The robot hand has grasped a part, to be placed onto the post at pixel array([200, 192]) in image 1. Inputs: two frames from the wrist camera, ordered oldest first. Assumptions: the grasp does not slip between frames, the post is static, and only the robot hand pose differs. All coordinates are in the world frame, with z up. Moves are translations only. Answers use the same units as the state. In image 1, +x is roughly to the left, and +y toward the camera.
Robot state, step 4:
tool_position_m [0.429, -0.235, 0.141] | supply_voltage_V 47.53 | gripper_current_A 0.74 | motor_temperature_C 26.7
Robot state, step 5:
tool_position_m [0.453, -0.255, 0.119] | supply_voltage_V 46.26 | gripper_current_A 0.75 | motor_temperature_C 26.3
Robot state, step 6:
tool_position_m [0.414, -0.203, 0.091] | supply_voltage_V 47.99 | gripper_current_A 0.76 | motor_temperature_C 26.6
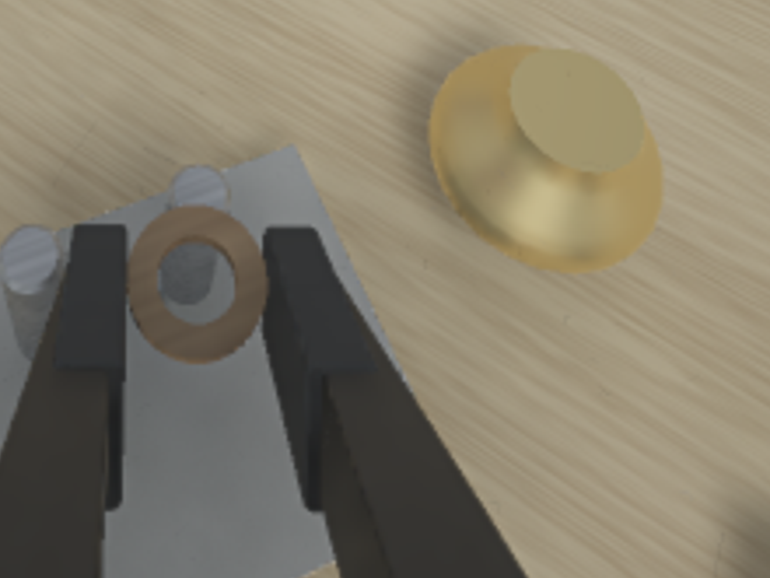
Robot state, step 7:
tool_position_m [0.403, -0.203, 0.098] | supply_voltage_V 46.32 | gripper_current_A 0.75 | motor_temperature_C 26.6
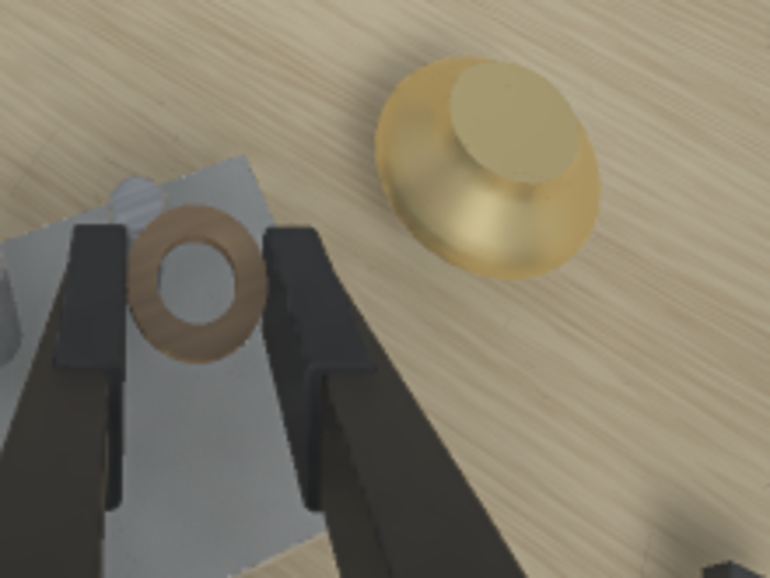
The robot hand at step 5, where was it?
[0.453, -0.255, 0.119]
